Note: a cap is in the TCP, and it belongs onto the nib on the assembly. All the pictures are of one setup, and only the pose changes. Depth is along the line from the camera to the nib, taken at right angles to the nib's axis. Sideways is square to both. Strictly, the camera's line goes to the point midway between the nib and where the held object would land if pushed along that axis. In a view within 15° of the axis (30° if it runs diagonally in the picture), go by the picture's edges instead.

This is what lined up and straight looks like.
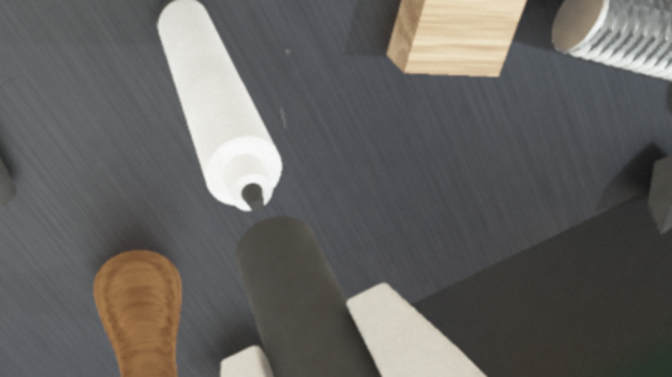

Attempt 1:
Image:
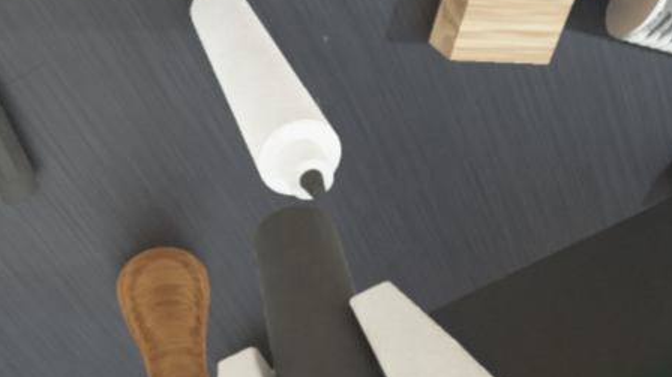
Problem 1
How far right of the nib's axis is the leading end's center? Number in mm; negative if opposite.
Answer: -6.6

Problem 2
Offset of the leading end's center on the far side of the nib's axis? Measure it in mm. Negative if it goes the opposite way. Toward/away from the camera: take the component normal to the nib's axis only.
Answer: 1.4
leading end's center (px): (294, 239)
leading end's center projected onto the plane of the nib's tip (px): (285, 218)

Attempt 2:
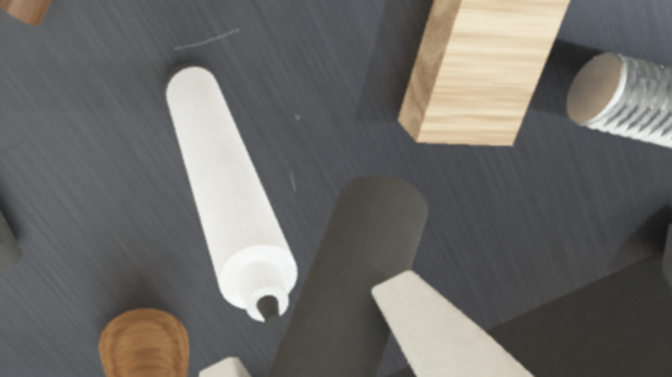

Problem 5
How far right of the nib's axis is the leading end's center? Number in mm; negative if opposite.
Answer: 23.1

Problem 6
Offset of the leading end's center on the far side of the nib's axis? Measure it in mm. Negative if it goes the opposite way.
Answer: -15.4
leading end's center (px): (382, 205)
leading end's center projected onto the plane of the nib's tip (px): (373, 193)

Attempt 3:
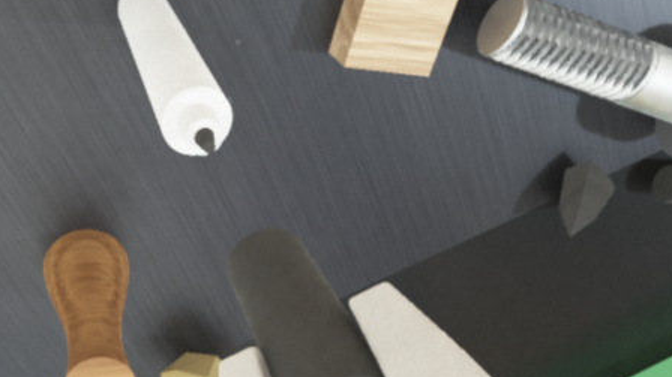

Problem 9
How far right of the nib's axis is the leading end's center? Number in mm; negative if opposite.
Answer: 0.2

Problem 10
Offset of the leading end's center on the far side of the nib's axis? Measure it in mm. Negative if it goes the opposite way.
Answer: 9.2
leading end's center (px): (266, 263)
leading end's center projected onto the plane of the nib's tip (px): (228, 185)

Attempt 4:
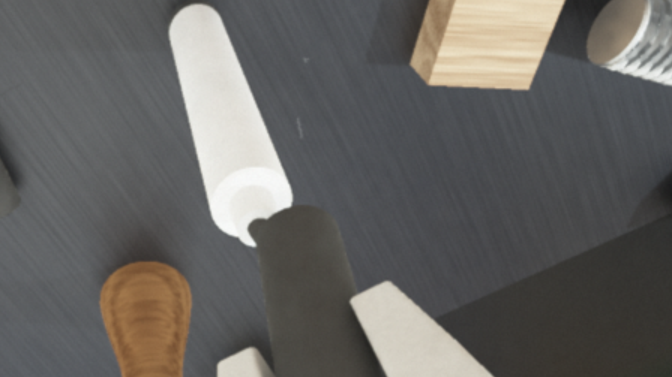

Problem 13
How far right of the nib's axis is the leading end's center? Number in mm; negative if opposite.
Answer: 5.2

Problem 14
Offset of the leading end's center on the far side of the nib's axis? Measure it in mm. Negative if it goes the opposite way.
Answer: -1.1
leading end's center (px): (296, 238)
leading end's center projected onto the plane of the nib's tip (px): (292, 228)

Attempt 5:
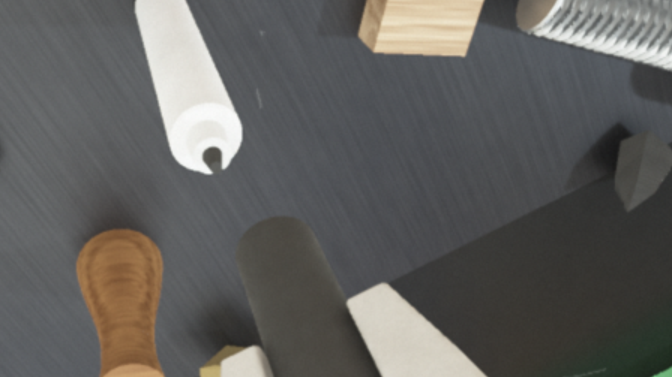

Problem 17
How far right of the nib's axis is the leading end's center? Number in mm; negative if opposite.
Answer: 4.4

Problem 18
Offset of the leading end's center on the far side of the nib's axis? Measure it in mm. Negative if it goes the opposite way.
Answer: 4.7
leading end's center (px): (275, 250)
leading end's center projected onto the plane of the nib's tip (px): (246, 179)
